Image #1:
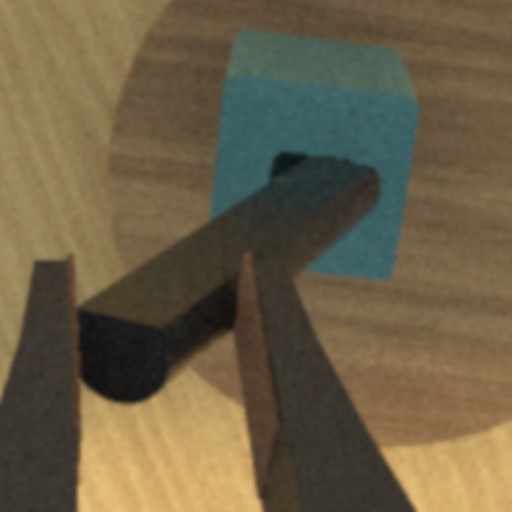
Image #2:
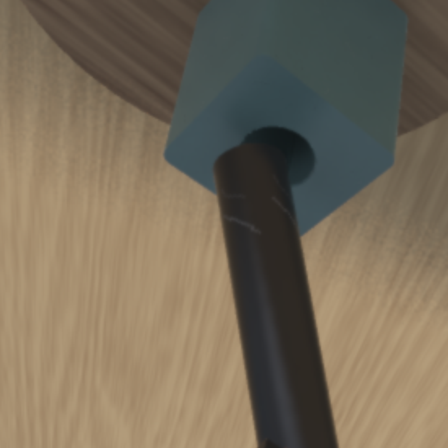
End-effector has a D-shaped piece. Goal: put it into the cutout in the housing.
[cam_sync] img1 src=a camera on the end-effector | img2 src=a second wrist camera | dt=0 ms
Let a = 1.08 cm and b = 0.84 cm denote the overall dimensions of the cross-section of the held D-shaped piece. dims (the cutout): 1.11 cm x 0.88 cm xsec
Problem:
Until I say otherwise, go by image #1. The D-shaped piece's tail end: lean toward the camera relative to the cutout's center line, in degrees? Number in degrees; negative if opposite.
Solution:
4
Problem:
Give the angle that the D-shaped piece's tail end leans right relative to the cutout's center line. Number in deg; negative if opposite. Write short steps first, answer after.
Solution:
Tip at [341, 184]
50 mm back along its center line: [177, 304]
If it were straight, that would be at [355, 338]
The difference has a component of 176.8 px left
At about 10.38 px/mm, that's 176.8 / 10.38 = 17.0 mm
Its tail end leans asin(17.0 / 50) = 20° that way, so its tip points right
Answer: -20
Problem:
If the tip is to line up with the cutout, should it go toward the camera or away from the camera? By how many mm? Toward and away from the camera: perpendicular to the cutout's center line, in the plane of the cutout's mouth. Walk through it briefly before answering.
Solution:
Image #1: tip at [341, 184], cutout at [311, 179]
Image #2: tip at [249, 166], cutout at [277, 158]
Let g be the gap along the axis, d the offset away from image #1's camera, and s the offset to the right in image #1
s ≈ 3.8 mm
In image #1 it looks 0.7 mm out along the axis: 0.29 g + 0.96 d - 0.03 s = 0.7
In image #2 it looks 1.9 mm out along the axis: 0.68 g - 0.69 d - 0.24 s = 1.9
Solving: g = 3.8 mm, d = -0.3 mm
Answer: Away, 0.3 mm
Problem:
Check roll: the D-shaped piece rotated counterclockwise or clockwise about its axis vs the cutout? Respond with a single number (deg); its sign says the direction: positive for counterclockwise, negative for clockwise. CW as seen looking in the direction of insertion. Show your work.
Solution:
Across its tip, its midline runs from [338, 215] to [343, 152]
Matched to the cutout, that would run from [336, 214] to [345, 152]
So it's rolled about 3° counterclockwise
Answer: 3
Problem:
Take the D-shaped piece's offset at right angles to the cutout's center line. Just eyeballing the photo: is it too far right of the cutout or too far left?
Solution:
It's too far right.
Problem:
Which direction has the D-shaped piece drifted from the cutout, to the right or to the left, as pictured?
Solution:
It has drifted to the right.
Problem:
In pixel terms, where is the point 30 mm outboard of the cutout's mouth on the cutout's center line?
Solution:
[313, 257]
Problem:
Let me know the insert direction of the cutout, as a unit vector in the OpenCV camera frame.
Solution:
[0.19, -0.38, 0.90]
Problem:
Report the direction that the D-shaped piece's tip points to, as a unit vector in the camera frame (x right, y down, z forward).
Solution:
[0.52, -0.32, 0.79]
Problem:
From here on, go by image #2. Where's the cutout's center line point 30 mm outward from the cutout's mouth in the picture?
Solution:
[249, 317]
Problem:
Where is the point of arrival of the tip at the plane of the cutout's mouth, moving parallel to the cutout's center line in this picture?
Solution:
[253, 147]
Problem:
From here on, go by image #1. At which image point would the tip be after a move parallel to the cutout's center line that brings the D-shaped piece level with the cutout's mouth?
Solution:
[340, 175]
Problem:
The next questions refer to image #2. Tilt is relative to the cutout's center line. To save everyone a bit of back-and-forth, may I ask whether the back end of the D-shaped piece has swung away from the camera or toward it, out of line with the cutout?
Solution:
Away
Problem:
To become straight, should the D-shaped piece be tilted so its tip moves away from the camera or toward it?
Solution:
It should be tilted so its tip moves away from the camera.
